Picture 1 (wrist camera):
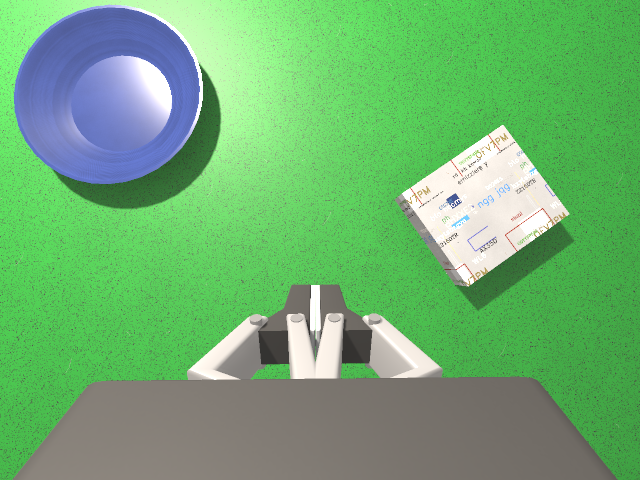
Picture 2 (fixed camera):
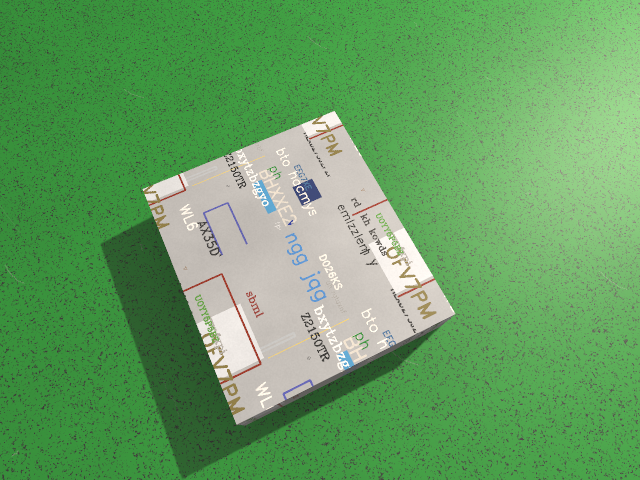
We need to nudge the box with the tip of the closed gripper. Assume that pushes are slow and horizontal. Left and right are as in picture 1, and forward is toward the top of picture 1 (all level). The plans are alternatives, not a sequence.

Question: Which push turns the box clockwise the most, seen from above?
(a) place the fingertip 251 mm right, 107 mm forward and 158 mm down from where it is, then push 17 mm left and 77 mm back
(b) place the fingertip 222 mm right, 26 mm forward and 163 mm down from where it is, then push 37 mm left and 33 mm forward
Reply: (a)

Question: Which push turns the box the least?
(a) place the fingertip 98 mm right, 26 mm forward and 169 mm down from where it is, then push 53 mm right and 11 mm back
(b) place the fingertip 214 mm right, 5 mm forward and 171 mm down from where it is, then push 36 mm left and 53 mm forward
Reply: (b)

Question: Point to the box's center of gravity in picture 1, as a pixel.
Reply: (478, 206)
